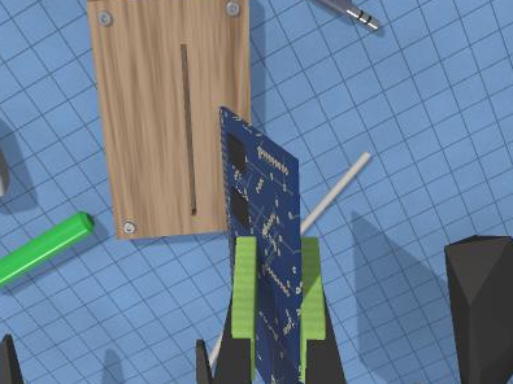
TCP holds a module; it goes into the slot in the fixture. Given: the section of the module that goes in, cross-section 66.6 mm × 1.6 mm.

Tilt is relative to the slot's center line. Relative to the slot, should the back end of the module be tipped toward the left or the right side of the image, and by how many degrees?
Toward the left side, 11 degrees
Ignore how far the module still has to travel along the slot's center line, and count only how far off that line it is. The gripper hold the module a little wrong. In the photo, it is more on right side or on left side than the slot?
Right side
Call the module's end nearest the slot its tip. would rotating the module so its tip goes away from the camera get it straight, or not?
no
